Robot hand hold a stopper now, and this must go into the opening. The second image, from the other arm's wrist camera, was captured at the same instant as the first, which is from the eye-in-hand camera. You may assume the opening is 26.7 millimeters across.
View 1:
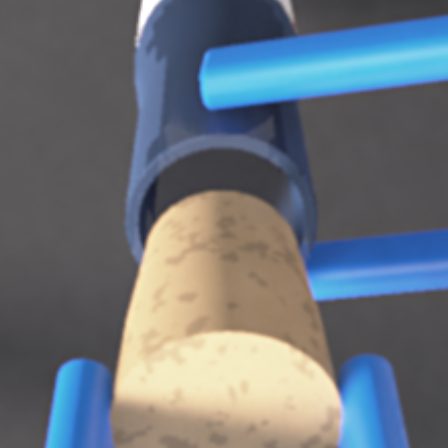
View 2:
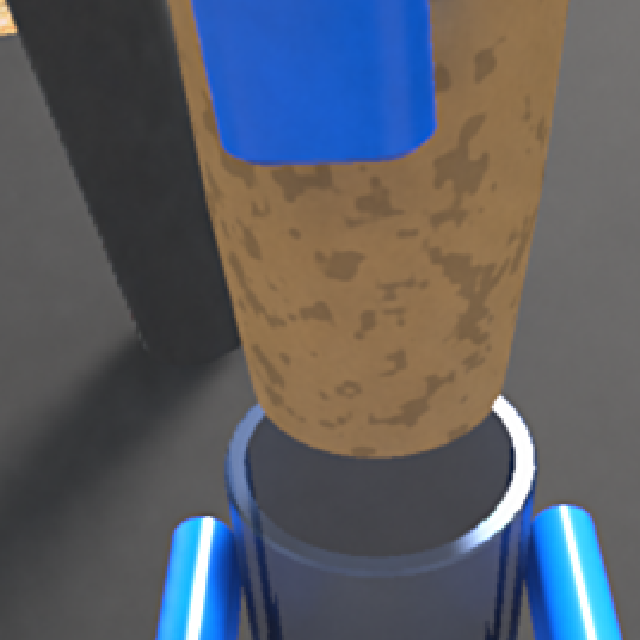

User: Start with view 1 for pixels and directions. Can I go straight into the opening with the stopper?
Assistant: Yes. It's lined up and straight, so guide it straight in.
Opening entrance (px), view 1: (221, 226)
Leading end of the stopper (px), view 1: (221, 260)
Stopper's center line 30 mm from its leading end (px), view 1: (225, 383)
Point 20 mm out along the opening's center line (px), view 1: (223, 295)
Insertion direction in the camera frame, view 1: [0.00, -0.63, 0.77]
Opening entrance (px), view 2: (379, 454)
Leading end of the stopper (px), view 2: (378, 370)
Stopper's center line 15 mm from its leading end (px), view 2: (374, 226)
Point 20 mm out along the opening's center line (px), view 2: (375, 284)
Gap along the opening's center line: 10.5 mm
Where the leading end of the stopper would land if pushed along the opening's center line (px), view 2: (380, 454)
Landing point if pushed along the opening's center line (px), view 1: (221, 226)

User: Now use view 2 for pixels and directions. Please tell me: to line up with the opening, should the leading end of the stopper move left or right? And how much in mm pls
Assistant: Left, 0.1 mm
